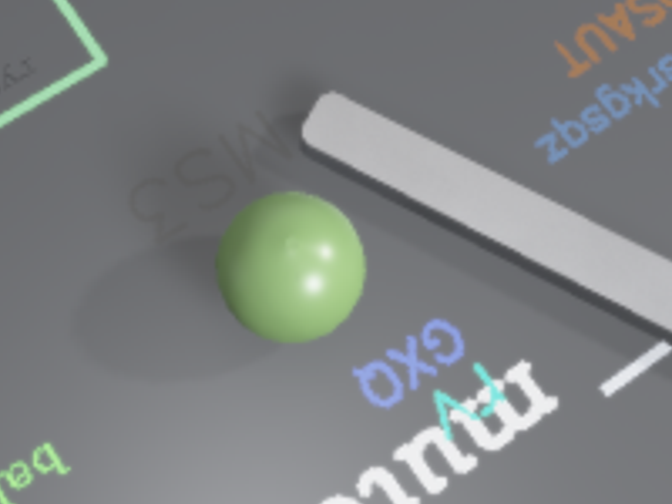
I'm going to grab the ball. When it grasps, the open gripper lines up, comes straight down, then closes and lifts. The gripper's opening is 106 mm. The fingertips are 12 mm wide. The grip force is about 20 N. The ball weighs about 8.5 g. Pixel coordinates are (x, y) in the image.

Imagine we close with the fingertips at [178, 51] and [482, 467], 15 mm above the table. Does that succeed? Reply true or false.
true
